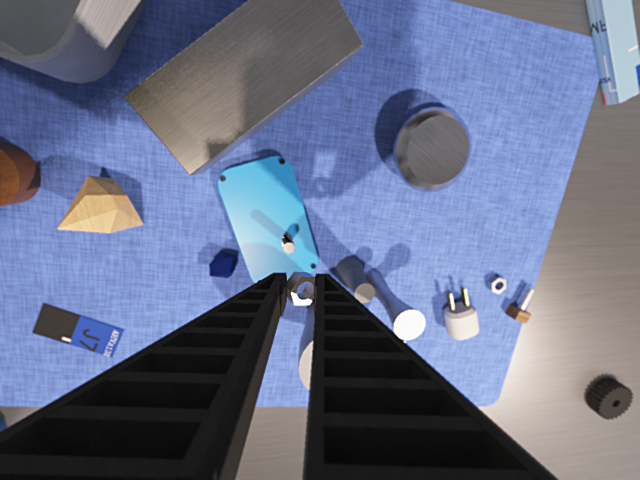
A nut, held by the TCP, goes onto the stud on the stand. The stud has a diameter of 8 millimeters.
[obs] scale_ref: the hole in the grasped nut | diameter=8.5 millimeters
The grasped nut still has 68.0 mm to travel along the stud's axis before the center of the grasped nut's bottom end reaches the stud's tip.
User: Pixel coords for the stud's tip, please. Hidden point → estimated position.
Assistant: (289, 248)
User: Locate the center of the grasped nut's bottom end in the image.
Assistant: (297, 285)
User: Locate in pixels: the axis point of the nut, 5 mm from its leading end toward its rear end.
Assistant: (303, 289)
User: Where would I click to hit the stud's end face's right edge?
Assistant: (294, 246)
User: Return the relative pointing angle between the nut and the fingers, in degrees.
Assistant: 34
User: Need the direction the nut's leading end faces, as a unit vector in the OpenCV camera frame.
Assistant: [-0.54, -0.25, 0.80]
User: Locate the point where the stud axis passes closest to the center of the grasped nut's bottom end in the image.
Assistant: (297, 289)
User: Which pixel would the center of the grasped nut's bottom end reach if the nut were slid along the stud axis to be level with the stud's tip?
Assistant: (289, 245)
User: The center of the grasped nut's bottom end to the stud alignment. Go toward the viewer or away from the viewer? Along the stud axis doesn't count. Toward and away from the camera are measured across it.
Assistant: away
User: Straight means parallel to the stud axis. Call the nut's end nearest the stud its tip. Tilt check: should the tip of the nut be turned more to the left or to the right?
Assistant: right
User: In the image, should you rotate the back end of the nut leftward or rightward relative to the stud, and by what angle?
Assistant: Leftward, 23°
